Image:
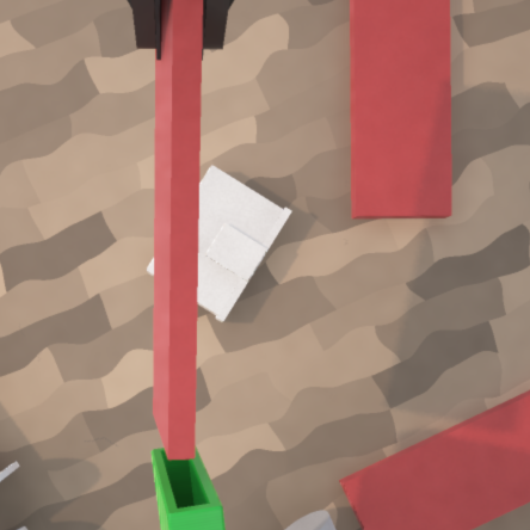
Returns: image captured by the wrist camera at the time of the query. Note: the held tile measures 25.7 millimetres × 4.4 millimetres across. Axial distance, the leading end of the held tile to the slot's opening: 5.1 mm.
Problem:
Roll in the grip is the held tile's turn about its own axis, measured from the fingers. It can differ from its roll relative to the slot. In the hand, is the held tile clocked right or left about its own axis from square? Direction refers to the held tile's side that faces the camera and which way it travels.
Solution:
right
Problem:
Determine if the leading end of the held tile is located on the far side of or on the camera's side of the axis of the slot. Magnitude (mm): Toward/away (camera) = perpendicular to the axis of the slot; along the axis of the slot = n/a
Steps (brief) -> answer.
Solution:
Tip at (171, 435), slot at (182, 474)
Gap along the axis ≈ 5.1 mm
Pushed straight in, it lands at (175, 461)
Its miss has a component of 13.0 px away from the camera
Scale that way ≈ 2.12 px/mm
Offset = 13.0 / 2.12 = 6.1 mm
Answer: far side, 6.1 mm
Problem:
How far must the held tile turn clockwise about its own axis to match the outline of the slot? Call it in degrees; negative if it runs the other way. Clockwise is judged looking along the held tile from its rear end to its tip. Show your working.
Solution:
Across its tip, its midline runs from (159, 435) to (183, 434)
Matched to the slot, that would run from (159, 435) to (183, 434)
So it's rolled about 0°
Answer: 0
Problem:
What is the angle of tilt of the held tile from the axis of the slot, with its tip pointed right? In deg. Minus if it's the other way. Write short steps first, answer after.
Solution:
Tip at (171, 435)
50 mm back along its center line: (175, 146)
If it were straight, that would be at (136, 148)
The difference has a component of 38.2 px right
At about 6.03 px/mm, that's 38.2 / 6.03 = 6.3 mm
Its rear end leans asin(6.3 / 50) = 7° that way, so its tip points left
Answer: -7
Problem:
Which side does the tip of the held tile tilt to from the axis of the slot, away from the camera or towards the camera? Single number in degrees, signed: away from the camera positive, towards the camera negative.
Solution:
-1
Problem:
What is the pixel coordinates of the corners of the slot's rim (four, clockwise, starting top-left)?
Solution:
(160, 450), (187, 446), (210, 503), (177, 508)
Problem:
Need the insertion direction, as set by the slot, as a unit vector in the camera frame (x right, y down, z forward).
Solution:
[0.11, 0.98, 0.19]
